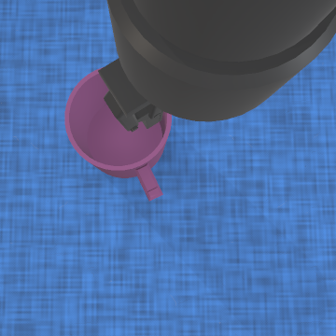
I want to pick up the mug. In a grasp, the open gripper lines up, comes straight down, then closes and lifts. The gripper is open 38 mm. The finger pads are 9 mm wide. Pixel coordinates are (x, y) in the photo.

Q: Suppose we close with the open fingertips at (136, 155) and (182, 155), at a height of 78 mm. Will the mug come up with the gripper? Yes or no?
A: Yes
